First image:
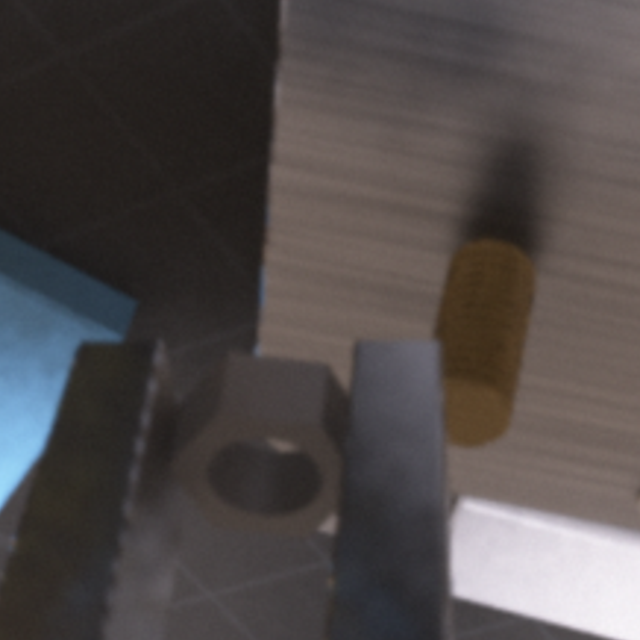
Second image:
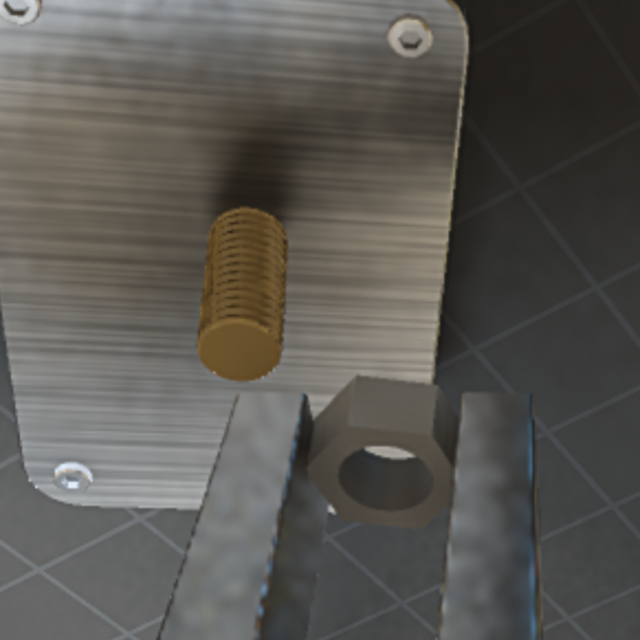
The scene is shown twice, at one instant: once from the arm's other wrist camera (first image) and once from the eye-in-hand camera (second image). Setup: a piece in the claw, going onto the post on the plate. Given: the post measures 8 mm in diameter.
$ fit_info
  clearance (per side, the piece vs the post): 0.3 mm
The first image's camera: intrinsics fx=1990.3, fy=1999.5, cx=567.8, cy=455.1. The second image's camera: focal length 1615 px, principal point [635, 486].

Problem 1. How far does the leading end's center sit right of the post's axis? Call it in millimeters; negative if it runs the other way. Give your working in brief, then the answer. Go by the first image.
Leading end at [274, 413], post at [463, 417]
Gap along the axis ≈ 6.1 mm
Pushed straight on, it lands at [290, 357]
Its miss has a component of 181.9 px left
Scale that way ≈ 12.5 px/mm
Offset = 181.9 / 12.5 = 14.6 mm
Answer: -14.6

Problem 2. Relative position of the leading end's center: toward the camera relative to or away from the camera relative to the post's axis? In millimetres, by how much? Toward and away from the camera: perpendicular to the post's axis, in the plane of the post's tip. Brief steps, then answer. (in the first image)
The first image: leading end at [274, 413], post at [463, 417]
The second image: leading end at [393, 426], post at [239, 353]
Let g be the gap along the axis, d the offset away from the first image's camera, and s the offset to the right in the first image
s ≈ -14.6 mm
In the first image it looks 2.7 mm out along the axis: 0.73 g + 0.68 d + 0.04 s = 2.7
In the second image it looks 5.5 mm out along the axis: 0.67 g - 0.74 d - 0.01 s = 5.5
Solving: g = 6.1 mm, d = -1.7 mm
Answer: toward, 1.7 mm

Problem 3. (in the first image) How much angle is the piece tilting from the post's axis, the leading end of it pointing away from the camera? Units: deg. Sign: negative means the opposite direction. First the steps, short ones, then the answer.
If it were straight, the piece would be seen about 48° from end-on
It's seen about 47° from end-on
Its tail end leans 48 - 47 = 1° toward the camera, so its leading end points away from the camera
Answer: 1

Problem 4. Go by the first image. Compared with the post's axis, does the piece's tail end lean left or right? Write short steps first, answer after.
Leading end at [274, 413]
10 mm back along its center line: [260, 510]
If it were straight, that would be at [245, 510]
The difference has a component of 14.9 px right
At about 13.6 px/mm, that's 14.9 / 13.6 = 1.1 mm
Its tail end leans asin(1.1 / 10) = 6° that way, so its leading end points left
Answer: right
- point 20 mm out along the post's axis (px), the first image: [422, 611]
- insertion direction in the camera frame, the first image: [0.11, -0.73, 0.67]
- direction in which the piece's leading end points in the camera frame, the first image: [0.00, -0.73, 0.68]
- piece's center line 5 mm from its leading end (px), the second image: [387, 465]
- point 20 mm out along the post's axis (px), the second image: [227, 509]
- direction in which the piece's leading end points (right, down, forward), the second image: [0.00, -0.73, 0.68]
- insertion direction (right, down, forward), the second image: [-0.11, -0.72, 0.68]
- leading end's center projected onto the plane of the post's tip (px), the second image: [392, 382]
